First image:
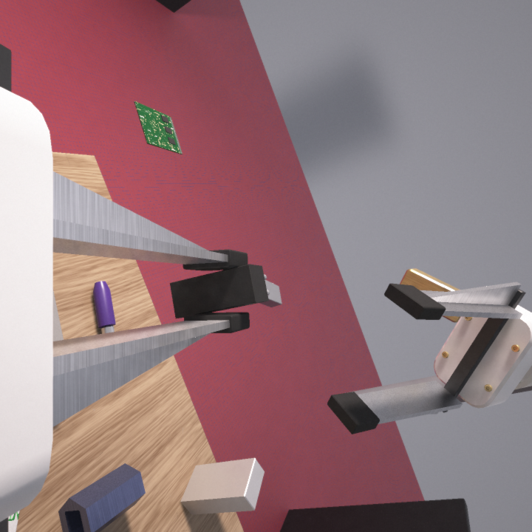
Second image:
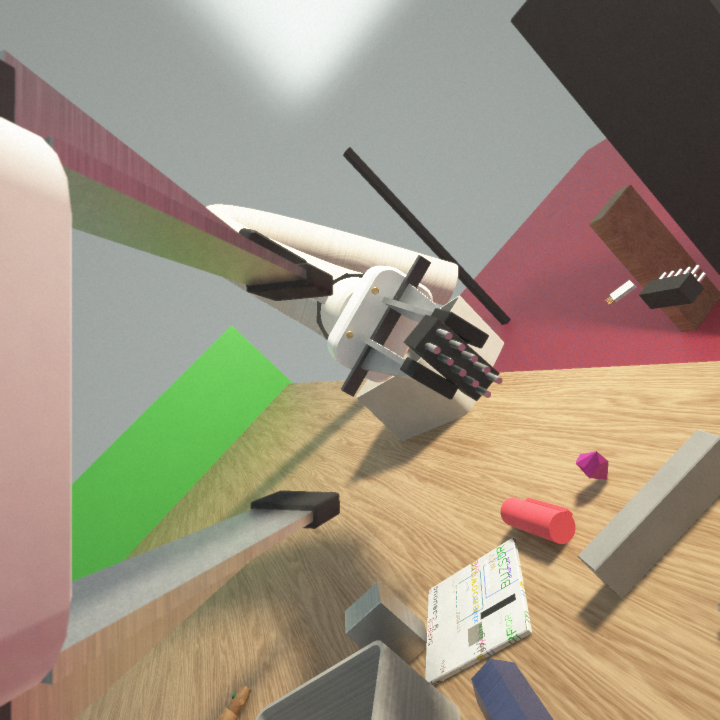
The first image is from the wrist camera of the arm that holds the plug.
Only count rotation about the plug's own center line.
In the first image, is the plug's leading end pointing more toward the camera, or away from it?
Away

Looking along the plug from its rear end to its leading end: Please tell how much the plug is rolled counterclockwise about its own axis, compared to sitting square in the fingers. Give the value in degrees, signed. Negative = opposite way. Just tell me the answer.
10

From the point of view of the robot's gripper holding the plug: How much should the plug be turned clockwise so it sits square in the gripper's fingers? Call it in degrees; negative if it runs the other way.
10

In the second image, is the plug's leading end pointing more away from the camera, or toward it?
Toward
